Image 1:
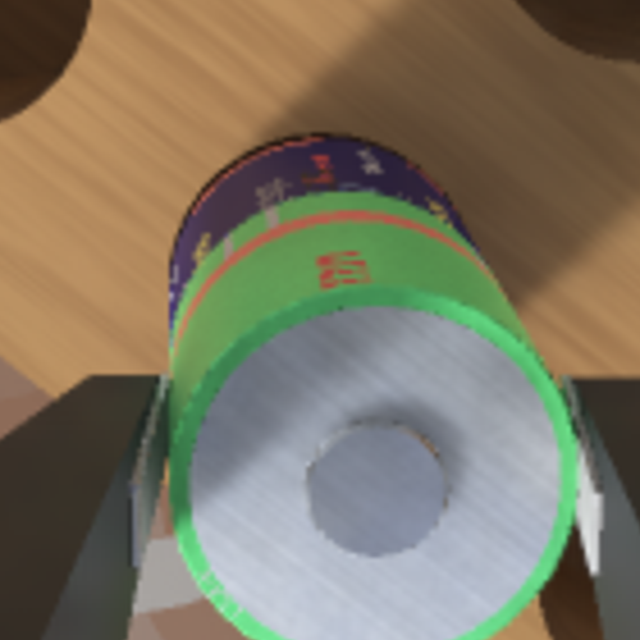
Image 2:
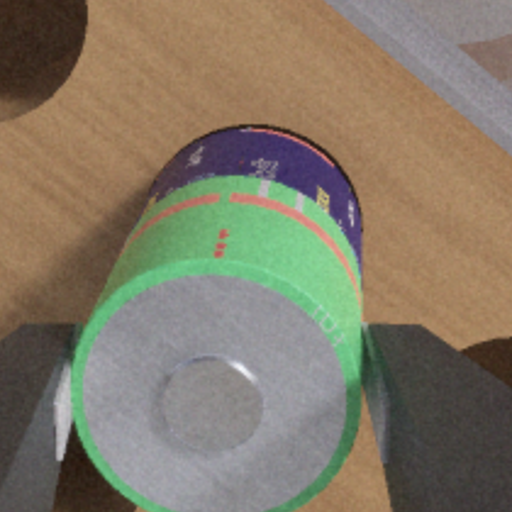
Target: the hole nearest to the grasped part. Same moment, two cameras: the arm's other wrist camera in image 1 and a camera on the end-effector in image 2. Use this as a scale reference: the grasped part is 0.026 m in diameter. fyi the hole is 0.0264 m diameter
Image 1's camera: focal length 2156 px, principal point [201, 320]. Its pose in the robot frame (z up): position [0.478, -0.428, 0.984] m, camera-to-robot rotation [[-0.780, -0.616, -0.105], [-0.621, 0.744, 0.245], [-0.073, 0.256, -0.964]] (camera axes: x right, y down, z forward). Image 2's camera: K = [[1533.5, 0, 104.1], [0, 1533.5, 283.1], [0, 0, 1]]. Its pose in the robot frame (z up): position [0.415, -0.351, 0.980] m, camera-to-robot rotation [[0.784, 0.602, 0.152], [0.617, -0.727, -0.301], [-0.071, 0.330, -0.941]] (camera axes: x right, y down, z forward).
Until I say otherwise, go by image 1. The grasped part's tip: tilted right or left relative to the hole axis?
left
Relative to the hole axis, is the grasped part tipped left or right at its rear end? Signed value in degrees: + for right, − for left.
5
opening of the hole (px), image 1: [321, 285]
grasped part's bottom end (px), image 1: [322, 288]
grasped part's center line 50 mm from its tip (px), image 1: [375, 486]
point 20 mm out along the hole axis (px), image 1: [316, 347]
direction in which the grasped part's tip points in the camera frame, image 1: [-0.01, -0.26, 0.96]
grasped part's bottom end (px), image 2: [250, 234]
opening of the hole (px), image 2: [251, 231]
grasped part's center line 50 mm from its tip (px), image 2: [212, 399]
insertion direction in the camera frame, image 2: [0.07, -0.33, 0.94]
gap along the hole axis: 1.1 mm
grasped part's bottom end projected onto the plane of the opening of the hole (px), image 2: [250, 231]
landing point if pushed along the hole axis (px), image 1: [322, 285]
